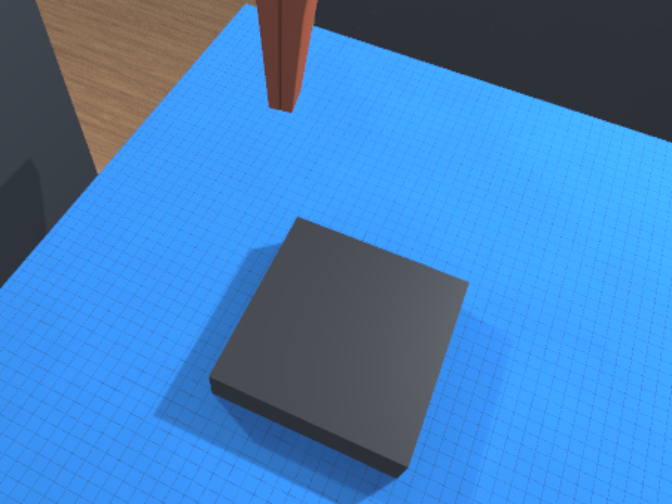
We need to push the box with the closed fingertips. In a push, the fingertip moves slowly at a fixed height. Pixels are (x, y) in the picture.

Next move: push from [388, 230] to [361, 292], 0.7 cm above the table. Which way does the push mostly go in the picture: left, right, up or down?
down

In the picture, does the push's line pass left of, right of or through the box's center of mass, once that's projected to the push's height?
Through it

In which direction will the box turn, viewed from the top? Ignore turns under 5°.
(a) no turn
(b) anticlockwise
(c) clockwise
a
